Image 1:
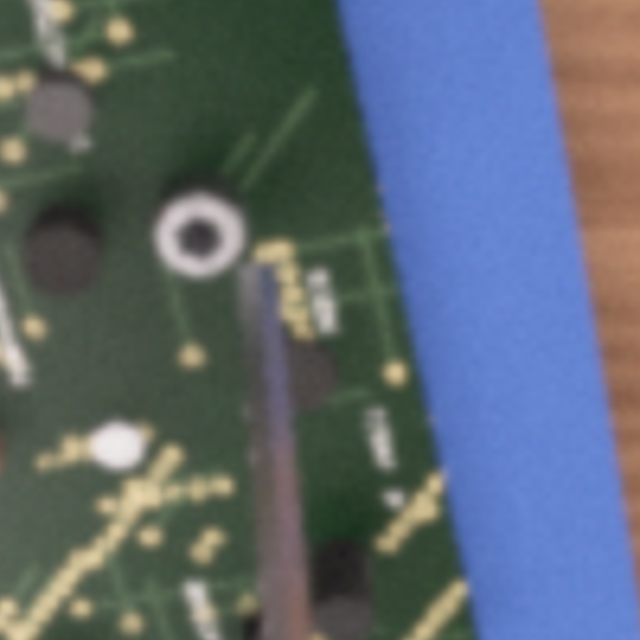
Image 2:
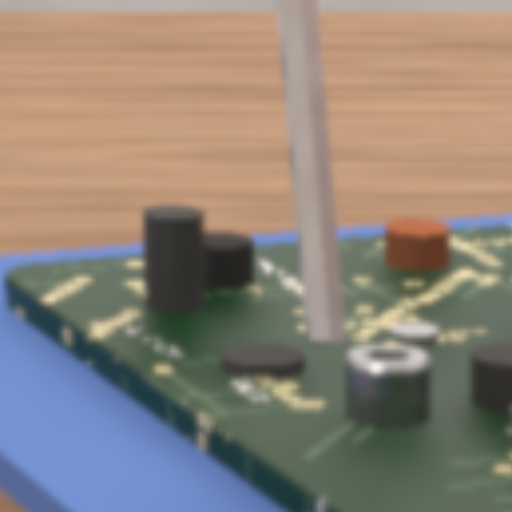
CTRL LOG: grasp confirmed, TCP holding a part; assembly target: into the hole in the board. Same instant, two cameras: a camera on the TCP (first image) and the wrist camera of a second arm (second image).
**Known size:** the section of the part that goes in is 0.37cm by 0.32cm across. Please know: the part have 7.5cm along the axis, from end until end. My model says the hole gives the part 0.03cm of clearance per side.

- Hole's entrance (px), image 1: x=199, y=238
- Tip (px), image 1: x=257, y=273
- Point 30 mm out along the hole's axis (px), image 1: x=187, y=446
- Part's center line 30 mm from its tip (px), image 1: x=279, y=543
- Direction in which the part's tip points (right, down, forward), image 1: [-0.08, -0.56, 0.82]
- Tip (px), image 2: x=326, y=342
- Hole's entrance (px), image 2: x=388, y=355
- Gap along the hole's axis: 0.4 mm
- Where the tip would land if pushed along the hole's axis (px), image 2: x=326, y=347
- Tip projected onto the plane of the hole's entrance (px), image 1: x=257, y=270
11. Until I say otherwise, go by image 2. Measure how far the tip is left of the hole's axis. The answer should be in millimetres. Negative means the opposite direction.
5.3
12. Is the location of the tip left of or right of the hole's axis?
Left
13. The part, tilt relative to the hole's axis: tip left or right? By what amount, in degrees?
Right, 5°
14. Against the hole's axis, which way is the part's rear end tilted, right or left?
Left
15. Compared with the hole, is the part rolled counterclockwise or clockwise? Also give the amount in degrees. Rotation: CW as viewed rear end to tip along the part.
Unclear from this view: probably between 24° clockwise and 14° counterclockwise. I'd look again from closer, or from another side.
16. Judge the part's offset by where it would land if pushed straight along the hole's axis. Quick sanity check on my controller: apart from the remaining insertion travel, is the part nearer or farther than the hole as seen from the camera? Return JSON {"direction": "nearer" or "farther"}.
{"direction": "farther"}
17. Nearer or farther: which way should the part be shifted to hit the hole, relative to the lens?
Nearer
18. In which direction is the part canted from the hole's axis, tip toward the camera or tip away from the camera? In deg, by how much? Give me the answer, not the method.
Toward, 10°
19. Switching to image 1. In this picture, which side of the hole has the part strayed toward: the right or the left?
It has strayed toward the right.
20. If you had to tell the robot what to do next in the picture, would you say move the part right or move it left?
I'd say move it left.
